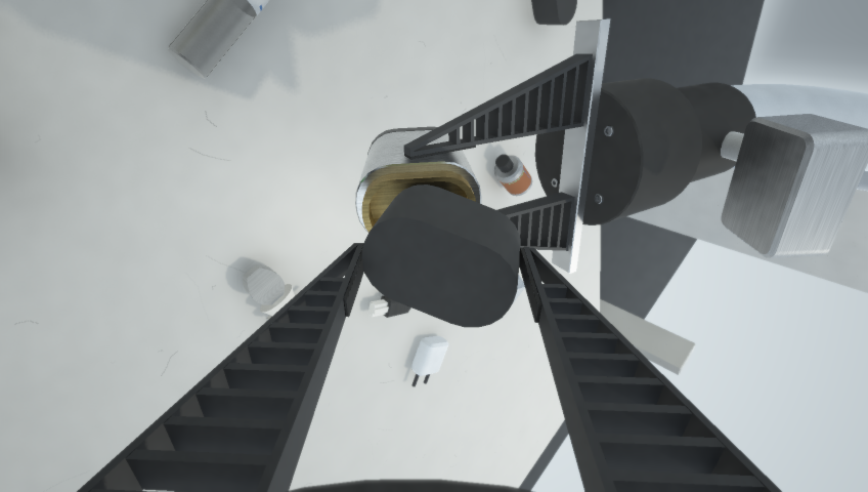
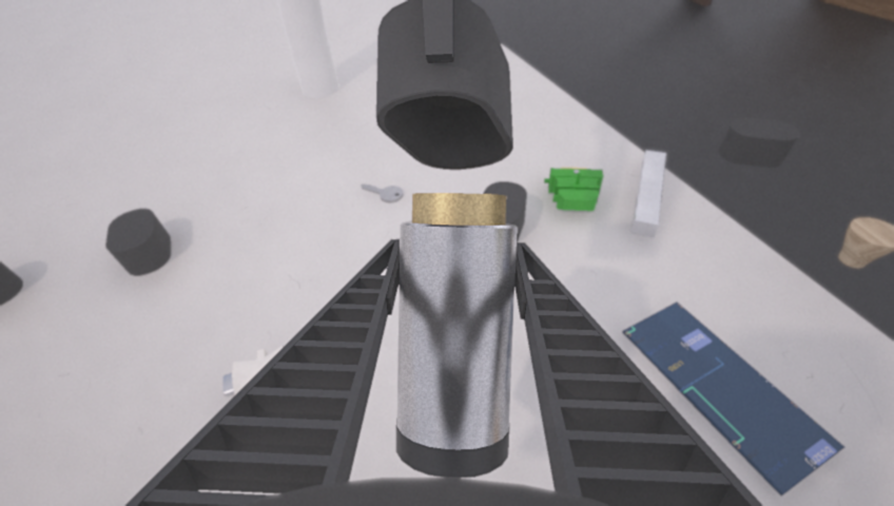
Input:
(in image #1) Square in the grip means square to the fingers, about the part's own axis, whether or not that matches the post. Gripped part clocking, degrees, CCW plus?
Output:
-17°

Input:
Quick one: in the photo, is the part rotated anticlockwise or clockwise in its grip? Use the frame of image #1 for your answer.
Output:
It's rotated clockwise in its grip.

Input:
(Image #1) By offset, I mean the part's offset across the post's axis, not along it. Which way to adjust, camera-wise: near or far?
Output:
Near.

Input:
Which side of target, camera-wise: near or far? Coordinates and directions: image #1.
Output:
Far.

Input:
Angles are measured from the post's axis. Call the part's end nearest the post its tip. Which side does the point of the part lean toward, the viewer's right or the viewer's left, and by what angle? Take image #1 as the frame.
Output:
The viewer's right, 16°

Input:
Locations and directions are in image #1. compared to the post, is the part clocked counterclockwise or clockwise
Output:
clockwise

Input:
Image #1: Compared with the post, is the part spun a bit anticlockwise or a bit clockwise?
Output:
clockwise

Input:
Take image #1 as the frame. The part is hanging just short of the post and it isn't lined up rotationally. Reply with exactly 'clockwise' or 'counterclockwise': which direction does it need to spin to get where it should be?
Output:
counterclockwise

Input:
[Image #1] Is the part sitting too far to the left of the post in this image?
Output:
No

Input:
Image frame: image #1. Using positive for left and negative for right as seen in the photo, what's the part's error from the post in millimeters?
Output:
-10.7 mm

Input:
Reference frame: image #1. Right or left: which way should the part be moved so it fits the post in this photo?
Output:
left
